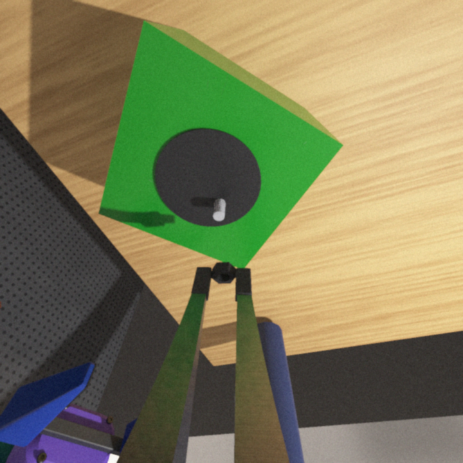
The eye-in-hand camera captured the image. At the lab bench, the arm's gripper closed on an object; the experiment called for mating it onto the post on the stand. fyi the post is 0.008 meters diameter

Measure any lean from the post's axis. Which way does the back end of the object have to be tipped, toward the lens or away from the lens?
Toward the lens
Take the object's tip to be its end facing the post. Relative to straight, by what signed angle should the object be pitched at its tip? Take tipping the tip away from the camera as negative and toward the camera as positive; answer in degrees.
-7°
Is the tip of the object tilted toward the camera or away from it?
toward
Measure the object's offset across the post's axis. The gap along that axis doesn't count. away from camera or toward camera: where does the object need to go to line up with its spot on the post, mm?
toward camera, 16.8 mm
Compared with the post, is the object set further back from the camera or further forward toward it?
Further back
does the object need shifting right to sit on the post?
no
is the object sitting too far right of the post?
yes
